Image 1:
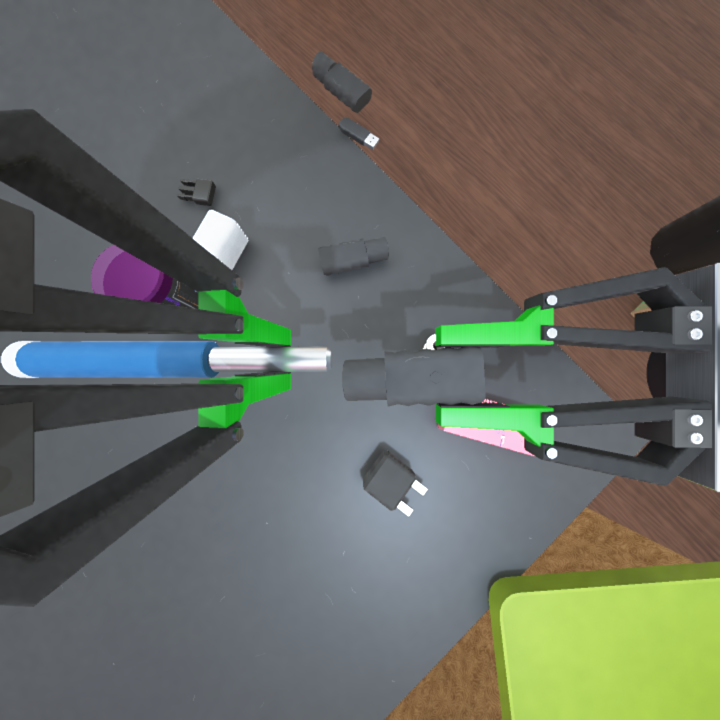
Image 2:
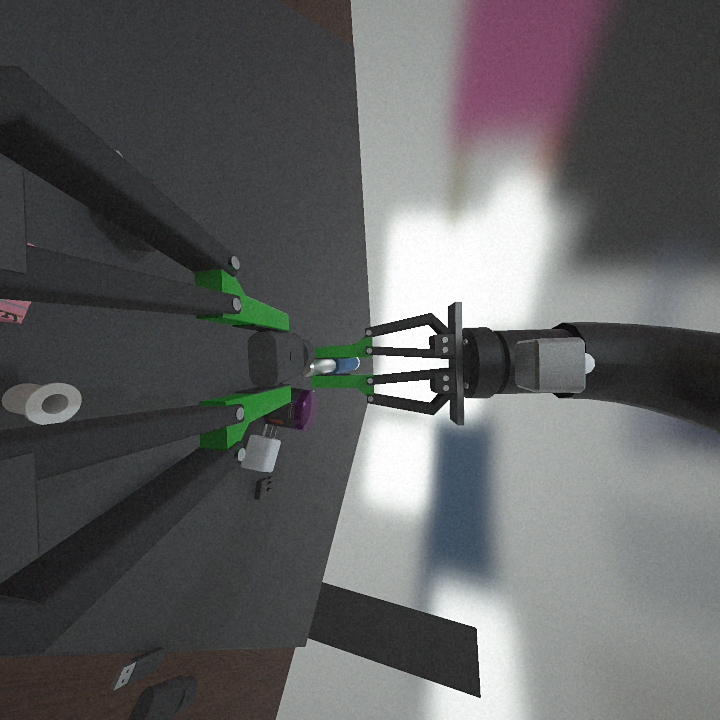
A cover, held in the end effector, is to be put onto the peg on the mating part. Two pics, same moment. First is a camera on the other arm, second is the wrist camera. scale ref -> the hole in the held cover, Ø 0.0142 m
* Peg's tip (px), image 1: (331, 359)
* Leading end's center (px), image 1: (346, 380)
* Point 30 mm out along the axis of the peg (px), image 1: (388, 359)
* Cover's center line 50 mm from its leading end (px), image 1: (444, 376)
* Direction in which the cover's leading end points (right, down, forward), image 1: [-0.98, 0.06, 0.16]
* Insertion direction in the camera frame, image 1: [-1.00, 0.00, 0.03]
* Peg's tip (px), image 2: (304, 368)
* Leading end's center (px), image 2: (300, 353)
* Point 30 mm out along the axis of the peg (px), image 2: (286, 370)
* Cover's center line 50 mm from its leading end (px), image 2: (275, 357)
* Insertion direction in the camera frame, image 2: [0.19, -0.02, 0.98]
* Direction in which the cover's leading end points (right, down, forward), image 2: [0.05, -0.07, 1.00]
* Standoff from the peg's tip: 8.1 mm
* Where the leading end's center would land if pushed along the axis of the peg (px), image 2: (305, 353)
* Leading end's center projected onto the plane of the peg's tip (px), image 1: (331, 380)

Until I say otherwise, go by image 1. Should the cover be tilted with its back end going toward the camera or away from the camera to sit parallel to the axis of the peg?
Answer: Away

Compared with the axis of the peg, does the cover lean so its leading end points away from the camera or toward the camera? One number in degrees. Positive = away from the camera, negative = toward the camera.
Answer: 8

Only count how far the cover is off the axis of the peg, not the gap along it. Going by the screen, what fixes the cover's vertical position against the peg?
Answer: Bring it higher

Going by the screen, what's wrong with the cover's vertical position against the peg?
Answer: It's low

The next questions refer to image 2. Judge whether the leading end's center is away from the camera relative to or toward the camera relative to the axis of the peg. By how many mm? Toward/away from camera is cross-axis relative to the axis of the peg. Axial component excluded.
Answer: Toward, 0.9 mm

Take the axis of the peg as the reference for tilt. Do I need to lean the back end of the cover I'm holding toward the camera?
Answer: No.
